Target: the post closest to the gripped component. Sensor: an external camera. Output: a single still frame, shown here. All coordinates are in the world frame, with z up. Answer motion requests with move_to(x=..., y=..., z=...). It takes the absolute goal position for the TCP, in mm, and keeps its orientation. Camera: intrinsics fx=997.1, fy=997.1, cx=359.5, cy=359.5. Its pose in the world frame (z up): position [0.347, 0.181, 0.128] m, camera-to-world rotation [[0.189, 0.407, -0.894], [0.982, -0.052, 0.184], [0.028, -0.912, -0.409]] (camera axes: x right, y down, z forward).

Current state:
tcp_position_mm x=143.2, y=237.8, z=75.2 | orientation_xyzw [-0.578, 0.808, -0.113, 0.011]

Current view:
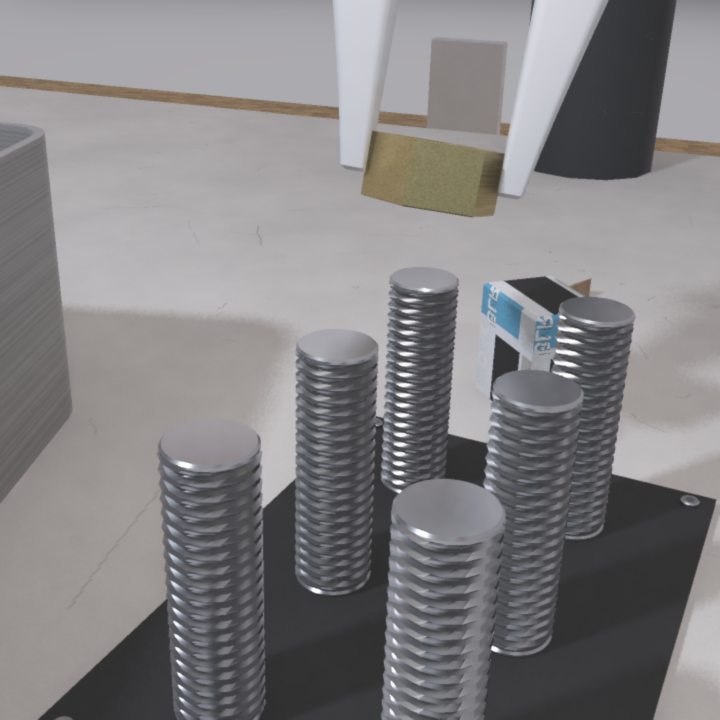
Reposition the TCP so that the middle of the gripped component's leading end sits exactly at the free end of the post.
move_to(x=145.1, y=237.5, z=59.4)
